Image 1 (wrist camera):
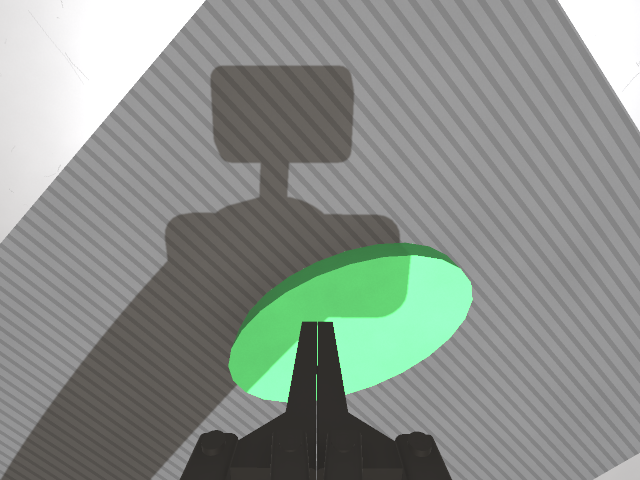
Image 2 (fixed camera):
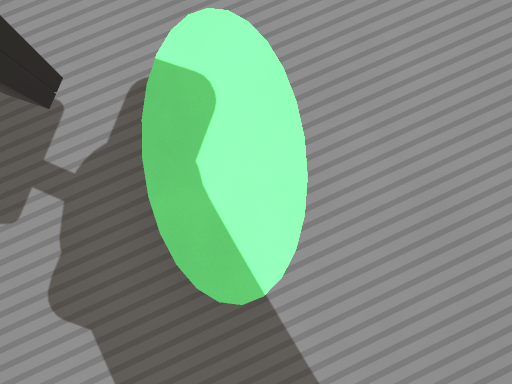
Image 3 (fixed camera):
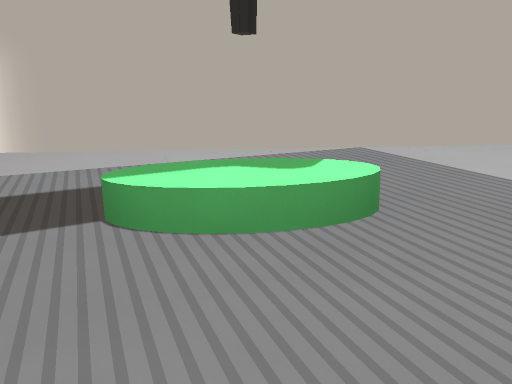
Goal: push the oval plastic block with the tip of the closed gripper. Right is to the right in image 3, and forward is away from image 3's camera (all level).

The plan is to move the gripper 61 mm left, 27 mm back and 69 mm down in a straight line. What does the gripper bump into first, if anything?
Nothing
